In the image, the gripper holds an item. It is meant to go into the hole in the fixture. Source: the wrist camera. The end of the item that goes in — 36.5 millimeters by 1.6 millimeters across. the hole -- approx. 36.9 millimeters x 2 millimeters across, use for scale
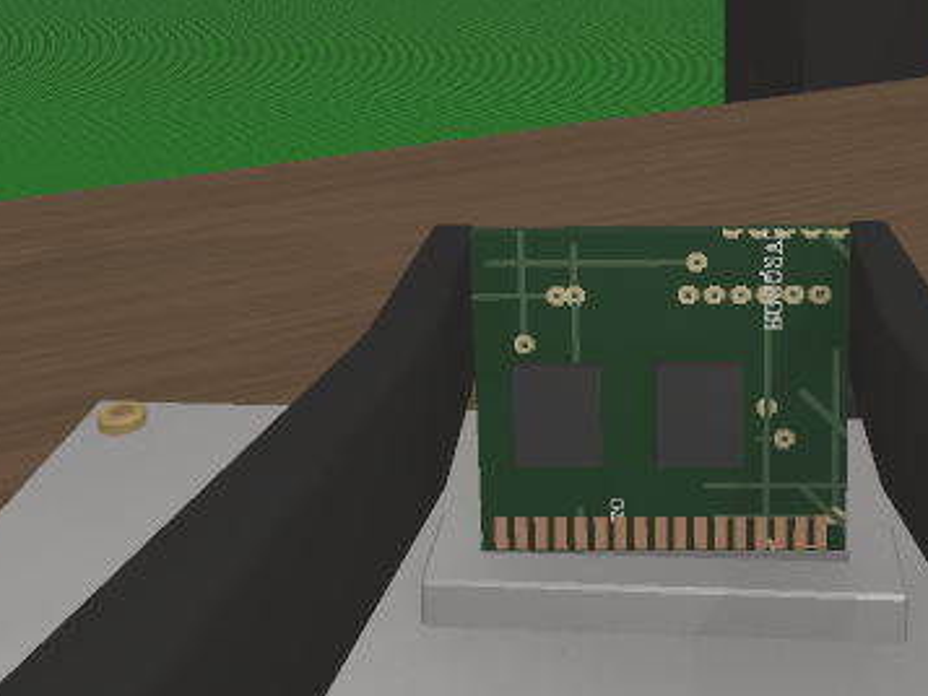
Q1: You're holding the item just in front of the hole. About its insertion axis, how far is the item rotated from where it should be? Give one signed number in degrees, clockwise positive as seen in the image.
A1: -3°

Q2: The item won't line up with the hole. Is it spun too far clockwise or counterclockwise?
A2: It's spun 3° too far counterclockwise.

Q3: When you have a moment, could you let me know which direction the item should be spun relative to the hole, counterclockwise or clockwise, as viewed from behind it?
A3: Clockwise
